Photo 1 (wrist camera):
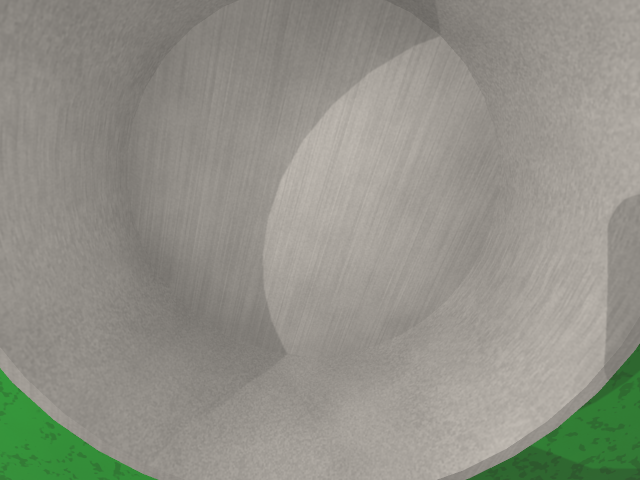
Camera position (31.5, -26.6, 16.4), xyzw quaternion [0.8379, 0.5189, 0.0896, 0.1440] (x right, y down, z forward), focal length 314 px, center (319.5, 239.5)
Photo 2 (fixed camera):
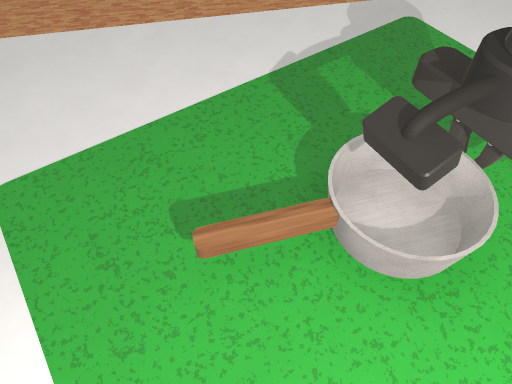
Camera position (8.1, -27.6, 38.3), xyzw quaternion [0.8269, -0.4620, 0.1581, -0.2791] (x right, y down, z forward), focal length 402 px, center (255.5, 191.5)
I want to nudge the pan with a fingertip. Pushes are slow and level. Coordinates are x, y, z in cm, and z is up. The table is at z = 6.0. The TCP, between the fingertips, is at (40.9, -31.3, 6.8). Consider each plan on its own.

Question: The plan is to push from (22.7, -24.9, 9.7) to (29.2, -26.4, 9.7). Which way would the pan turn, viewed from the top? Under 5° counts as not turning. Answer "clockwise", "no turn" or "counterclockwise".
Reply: no turn

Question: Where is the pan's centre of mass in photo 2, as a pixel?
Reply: (392, 209)

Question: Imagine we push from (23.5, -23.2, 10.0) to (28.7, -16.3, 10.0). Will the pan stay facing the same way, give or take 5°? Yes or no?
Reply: No

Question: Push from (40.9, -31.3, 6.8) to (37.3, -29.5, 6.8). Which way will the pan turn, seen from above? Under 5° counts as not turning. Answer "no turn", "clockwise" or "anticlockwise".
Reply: no turn

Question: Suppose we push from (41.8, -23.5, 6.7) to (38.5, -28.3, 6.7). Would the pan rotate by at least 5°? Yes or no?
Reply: Yes
